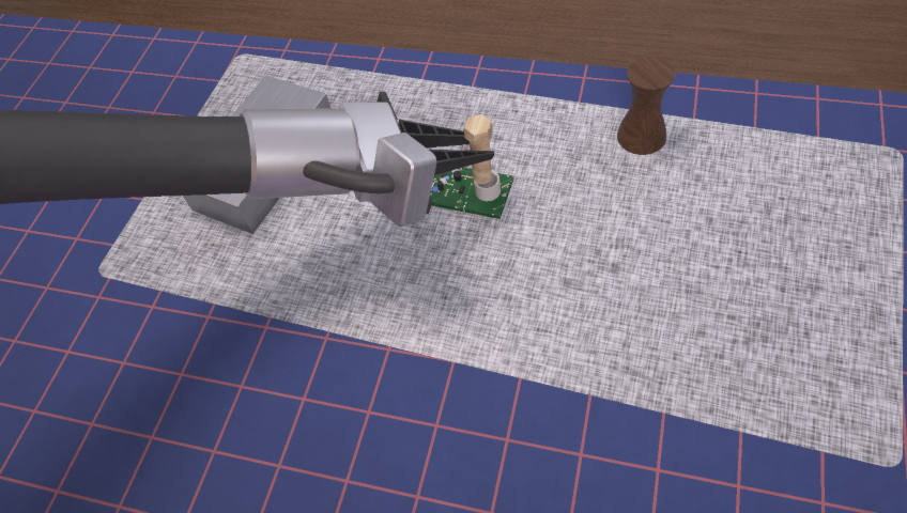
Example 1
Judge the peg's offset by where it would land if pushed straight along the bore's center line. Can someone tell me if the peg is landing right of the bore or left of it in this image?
It's landing left of it.
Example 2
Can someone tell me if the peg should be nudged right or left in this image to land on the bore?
It should be nudged right.
